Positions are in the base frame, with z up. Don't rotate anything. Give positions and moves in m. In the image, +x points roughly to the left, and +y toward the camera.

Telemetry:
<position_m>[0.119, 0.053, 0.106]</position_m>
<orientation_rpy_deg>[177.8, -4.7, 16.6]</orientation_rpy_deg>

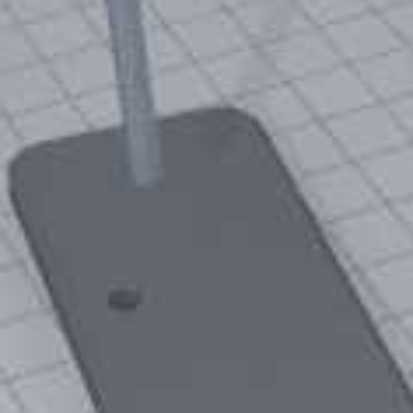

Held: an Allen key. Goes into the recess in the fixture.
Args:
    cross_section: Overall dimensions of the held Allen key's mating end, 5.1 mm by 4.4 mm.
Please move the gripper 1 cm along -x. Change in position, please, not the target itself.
[-0.010, 0.000, 0.000]

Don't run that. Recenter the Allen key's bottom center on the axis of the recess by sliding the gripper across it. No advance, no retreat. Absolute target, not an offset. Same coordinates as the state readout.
[0.123, 0.057, 0.106]
